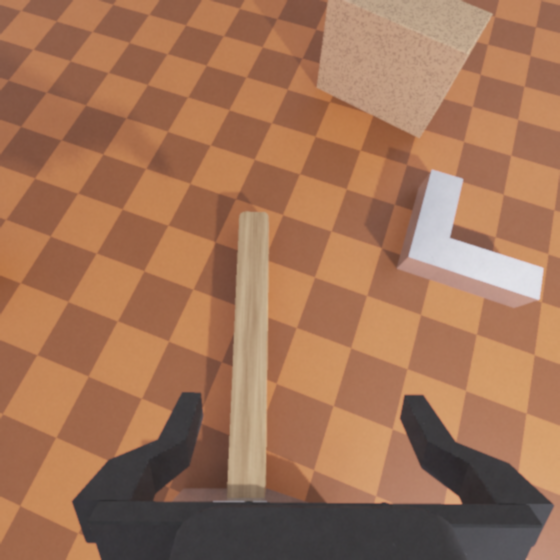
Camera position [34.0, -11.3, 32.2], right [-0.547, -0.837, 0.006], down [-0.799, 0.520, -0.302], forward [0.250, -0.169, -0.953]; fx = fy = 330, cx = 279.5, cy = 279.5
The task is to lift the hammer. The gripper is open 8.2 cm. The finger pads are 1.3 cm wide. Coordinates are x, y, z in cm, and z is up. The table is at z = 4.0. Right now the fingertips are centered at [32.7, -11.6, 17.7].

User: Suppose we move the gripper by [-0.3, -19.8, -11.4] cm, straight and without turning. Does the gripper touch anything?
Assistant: Yes.

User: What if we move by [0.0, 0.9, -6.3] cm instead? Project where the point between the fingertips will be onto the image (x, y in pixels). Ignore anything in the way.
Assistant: [281, 408]
